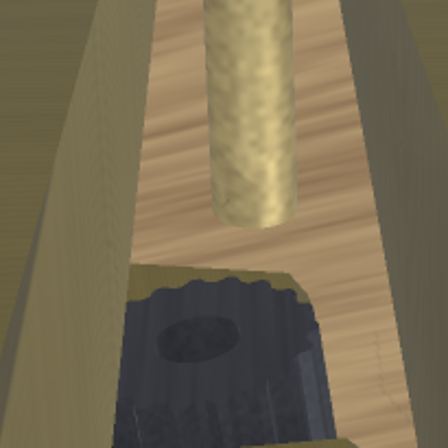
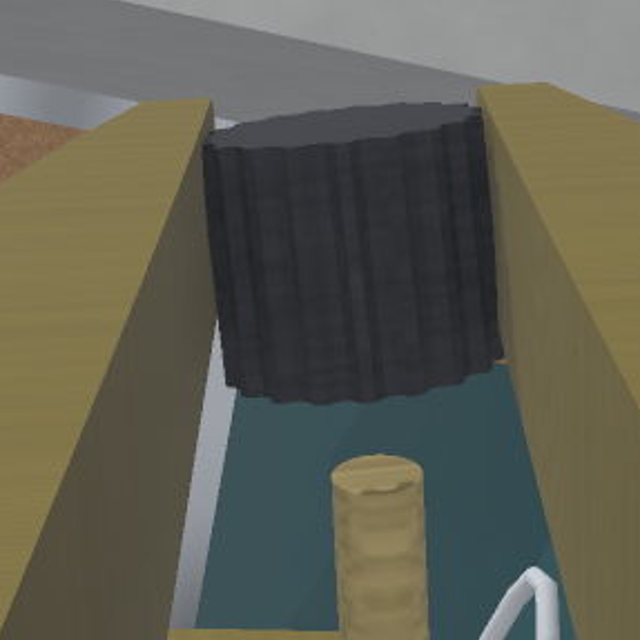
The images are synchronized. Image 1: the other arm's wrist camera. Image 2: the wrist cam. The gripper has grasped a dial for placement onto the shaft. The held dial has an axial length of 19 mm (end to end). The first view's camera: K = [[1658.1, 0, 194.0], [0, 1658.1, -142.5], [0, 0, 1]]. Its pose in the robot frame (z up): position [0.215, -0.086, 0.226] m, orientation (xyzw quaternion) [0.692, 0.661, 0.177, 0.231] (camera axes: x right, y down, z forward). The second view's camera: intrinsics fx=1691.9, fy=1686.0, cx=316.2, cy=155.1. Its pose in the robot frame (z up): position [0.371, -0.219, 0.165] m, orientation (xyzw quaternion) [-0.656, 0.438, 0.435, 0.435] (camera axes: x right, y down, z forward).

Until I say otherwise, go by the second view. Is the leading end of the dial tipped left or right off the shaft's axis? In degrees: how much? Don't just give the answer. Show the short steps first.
Leading end at (364, 362)
10 mm back along its center line: (351, 236)
If it were straight, that would be at (359, 239)
The difference has a component of 8.0 px left
At about 13.16 px/mm, that's 8.0 / 13.16 = 0.6 mm
Its tail end leans asin(0.6 / 10) = 3° that way, so its leading end points right
Final answer: right, 3°

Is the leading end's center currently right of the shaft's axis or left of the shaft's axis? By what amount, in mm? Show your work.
Leading end at (364, 362), shaft at (377, 474)
Gap along the axis ≈ 12.1 mm
Pushed straight on, it lands at (371, 506)
Its miss has a component of 7.3 px left
Scale that way ≈ 12.41 px/mm
Offset = 7.3 / 12.41 = 0.6 mm
Final answer: left, 0.6 mm

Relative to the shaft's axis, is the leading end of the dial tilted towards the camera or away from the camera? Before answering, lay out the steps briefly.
If it were straight, the dial would be seen about 68° from end-on
It's seen about 75° from end-on
Its tail end leans 75 - 68 = 7° away from the camera, so its leading end points towards the camera
Final answer: towards

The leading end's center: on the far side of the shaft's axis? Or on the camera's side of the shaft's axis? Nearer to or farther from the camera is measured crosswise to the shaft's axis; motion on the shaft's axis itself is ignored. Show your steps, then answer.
The second view: leading end at (364, 362), shaft at (377, 474)
The first view: leading end at (197, 338), shaft at (255, 207)
Let g be the gap along the axis, d the offset away from the second view's camera, and s the offset to the right in the second view
s ≈ -0.6 mm
In the second view it looks 8.5 mm out along the axis: 0.9 g + 0.43 d = 8.5
In the first view it looks -5.6 mm across the axis (right is positive): 0.99 d - 0.15 s = -5.6
Solving: g = 12.2 mm, d = -5.7 mm
Final answer: camera's side
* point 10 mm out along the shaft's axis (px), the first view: (258, 307)
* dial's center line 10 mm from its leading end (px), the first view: (215, 436)
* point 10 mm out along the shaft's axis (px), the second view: (372, 361)
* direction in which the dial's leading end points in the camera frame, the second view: [0.11, 0.98, 0.14]
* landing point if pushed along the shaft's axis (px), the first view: (191, 217)
